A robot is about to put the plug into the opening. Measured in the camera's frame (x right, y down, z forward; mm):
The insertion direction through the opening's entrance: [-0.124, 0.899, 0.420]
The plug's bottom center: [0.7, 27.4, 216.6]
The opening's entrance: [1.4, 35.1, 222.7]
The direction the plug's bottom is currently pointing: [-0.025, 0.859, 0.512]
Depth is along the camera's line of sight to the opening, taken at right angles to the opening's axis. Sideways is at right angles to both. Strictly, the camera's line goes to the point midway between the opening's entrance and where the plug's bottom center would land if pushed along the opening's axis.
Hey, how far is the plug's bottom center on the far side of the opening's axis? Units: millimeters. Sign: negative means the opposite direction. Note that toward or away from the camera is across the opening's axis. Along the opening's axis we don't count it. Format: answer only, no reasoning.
-2.5
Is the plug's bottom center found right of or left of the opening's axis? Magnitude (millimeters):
Left, 1.7 mm
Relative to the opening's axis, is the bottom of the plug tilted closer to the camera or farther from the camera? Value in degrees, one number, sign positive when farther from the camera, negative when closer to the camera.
6
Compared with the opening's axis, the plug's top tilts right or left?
Left
